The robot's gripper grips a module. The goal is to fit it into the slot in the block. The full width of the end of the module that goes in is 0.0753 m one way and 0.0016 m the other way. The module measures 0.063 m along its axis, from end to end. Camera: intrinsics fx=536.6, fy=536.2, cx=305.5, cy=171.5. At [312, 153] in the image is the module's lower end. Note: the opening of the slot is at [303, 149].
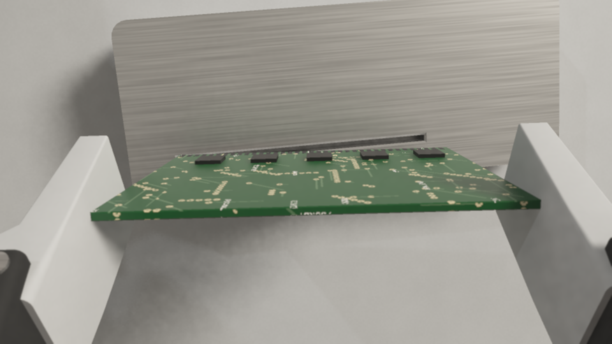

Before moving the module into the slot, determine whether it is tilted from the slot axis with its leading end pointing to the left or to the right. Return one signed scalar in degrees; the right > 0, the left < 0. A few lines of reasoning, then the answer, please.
Leading end at [312, 153]
50 mm back along its center line: [313, 193]
If it were straight, that would be at [337, 189]
The difference has a component of 23.4 px to the left
At about 5.2 px/mm, that's 23.4 / 5.2 = 4.5 mm
Its tail end leans asin(4.5 / 50) = 5° that way, so its leading end points to the right
Answer: 5
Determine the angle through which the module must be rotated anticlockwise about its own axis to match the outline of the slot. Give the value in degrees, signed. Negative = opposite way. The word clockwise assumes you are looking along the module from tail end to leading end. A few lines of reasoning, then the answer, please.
Across its leading end, its midline runs from [185, 157] to [440, 150]
Matched to the slot, that would run from [186, 163] to [440, 143]
So it's rolled about 3° clockwise
Answer: 3
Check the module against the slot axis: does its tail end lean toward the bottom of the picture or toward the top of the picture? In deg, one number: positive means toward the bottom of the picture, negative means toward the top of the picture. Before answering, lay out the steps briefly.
Leading end at [312, 153]
50 mm back along its center line: [313, 193]
If it were straight, that would be at [337, 189]
The difference has a component of 3.7 px toward the bottom of the picture
At about 5.12 px/mm, that's 3.7 / 5.12 = 0.7 mm
Its tail end leans asin(0.7 / 50) = 1° that way, so its leading end points toward the top of the picture
Answer: 1
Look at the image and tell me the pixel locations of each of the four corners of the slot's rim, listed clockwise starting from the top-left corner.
[181, 157], [420, 135], [420, 141], [182, 163]
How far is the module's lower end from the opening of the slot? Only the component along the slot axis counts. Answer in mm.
Hard to tell when looking along the axis: about 10 to 27 mm. A side view would help.
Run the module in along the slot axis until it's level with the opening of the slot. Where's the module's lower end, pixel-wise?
[309, 148]
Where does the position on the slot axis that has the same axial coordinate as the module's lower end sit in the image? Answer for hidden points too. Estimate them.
[306, 154]
